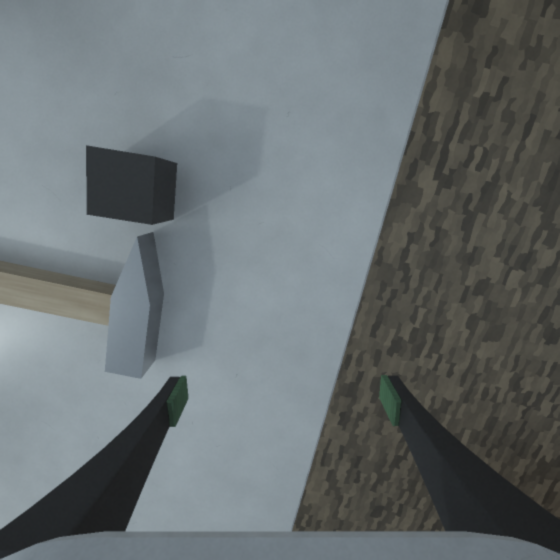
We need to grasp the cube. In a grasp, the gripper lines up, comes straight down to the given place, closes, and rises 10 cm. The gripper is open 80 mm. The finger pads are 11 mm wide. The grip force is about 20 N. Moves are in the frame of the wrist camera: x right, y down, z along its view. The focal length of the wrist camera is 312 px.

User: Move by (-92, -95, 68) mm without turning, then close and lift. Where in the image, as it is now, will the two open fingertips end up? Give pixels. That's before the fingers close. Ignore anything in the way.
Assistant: (75, 200) and (200, 199)

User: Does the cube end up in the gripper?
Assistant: Yes
